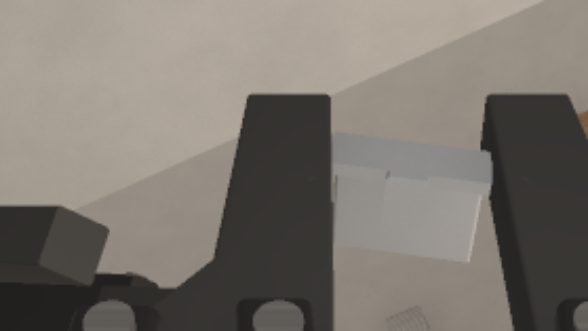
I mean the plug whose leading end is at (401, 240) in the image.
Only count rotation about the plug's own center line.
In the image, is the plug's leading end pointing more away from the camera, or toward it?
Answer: Away
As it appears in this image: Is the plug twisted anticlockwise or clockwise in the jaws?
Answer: Clockwise
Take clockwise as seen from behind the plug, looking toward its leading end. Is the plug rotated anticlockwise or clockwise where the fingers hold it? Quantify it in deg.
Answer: Clockwise, 9°
